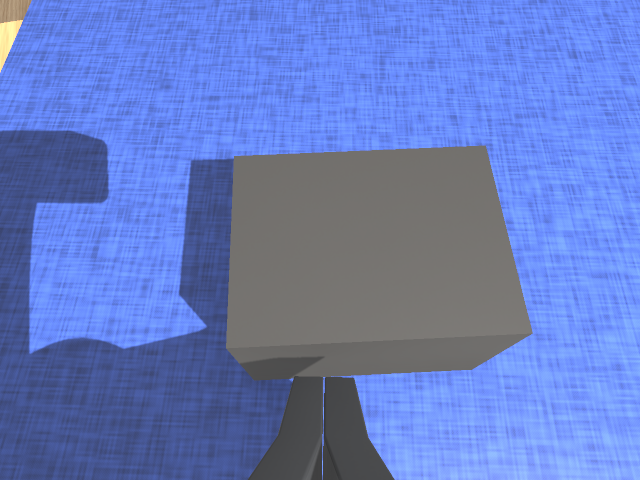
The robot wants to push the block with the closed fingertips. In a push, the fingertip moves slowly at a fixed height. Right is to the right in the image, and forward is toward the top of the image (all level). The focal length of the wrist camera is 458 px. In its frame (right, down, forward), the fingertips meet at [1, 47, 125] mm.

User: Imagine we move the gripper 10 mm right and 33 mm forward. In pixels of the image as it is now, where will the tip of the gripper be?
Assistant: [354, 296]

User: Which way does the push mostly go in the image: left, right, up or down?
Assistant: up

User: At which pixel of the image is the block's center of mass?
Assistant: [362, 271]

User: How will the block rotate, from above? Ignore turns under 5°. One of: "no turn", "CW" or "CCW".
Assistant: no turn

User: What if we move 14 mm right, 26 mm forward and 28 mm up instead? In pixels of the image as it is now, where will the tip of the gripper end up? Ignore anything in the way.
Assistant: [380, 288]

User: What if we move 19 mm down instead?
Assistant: [323, 418]

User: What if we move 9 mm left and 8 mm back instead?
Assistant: [290, 443]

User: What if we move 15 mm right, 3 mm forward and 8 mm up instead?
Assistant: [380, 398]
